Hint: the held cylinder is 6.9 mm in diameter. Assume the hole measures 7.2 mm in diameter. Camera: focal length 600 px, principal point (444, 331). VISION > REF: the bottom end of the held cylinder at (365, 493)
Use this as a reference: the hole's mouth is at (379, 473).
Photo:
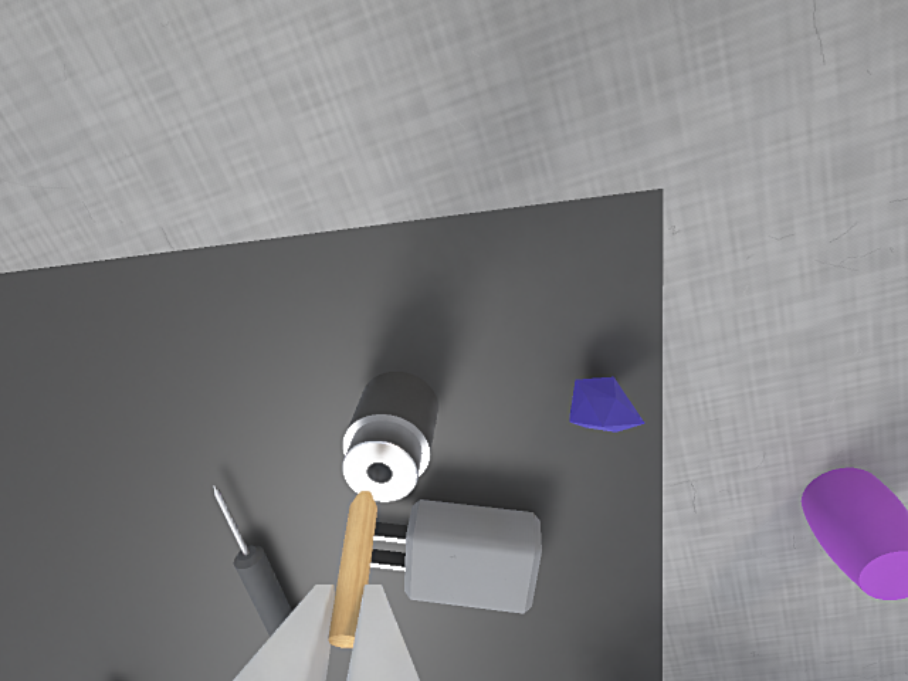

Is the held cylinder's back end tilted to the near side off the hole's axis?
no

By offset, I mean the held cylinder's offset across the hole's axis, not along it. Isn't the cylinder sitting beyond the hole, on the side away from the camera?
Yes

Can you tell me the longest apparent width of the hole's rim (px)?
27 px

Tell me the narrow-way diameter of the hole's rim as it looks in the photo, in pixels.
21 px

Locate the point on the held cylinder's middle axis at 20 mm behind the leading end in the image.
(354, 569)

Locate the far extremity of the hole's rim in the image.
(376, 483)

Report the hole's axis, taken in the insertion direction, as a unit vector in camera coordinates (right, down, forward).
[0.10, -0.45, 0.89]

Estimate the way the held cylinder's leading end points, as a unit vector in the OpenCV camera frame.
[0.03, -0.68, 0.74]

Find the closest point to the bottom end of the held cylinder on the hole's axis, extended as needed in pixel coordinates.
(374, 490)

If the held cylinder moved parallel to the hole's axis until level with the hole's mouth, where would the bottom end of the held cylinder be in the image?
(371, 476)

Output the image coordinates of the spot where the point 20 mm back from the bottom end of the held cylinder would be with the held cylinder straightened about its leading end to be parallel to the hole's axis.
(346, 554)
